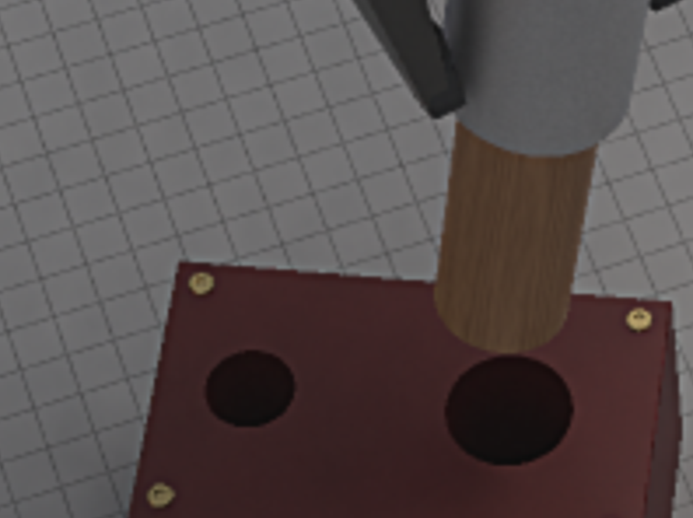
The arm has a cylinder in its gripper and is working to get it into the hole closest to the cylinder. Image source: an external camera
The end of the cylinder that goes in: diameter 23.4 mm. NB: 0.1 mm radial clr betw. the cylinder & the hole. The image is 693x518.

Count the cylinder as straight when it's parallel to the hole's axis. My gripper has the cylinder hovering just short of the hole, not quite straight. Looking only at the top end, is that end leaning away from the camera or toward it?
Away from the camera.
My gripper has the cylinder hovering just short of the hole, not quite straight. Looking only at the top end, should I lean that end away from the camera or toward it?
Toward the camera.
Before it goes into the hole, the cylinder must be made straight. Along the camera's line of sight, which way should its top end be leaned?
Toward the camera
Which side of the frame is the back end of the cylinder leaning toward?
Right
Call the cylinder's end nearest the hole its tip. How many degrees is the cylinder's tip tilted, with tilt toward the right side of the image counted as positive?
-10.8°
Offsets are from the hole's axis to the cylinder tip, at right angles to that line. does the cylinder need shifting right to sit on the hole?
no
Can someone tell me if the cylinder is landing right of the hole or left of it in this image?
It's landing right of it.
